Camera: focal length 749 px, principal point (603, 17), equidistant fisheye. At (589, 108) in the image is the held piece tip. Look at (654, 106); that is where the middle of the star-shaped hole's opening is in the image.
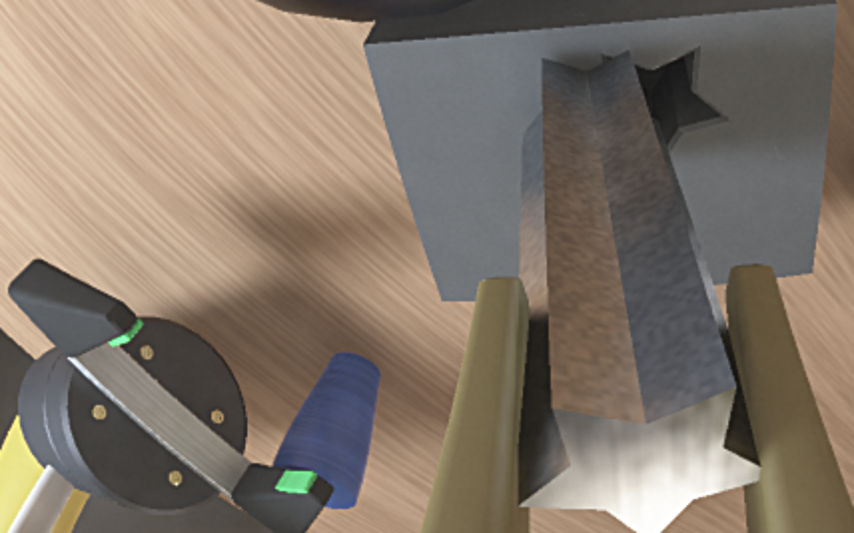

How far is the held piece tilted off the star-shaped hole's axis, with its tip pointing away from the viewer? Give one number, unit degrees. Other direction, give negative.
8
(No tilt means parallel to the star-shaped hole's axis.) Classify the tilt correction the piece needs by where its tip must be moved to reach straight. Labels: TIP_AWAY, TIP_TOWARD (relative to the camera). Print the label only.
TIP_TOWARD
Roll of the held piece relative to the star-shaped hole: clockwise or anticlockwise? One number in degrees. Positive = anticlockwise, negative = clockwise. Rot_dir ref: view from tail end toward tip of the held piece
-2
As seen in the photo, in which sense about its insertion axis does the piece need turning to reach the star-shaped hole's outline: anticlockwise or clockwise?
anticlockwise
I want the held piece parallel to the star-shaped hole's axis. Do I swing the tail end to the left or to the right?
Left
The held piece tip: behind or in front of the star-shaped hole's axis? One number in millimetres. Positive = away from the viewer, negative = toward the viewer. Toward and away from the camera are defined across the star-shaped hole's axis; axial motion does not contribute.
-2
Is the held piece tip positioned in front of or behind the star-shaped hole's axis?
In front
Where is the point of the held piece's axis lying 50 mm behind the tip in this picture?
(612, 255)
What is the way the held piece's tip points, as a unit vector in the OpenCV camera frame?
[-0.08, -0.32, 0.94]
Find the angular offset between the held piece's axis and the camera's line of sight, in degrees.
26°
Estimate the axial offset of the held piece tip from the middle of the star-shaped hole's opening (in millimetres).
3 mm
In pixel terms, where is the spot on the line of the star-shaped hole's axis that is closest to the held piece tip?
(655, 113)
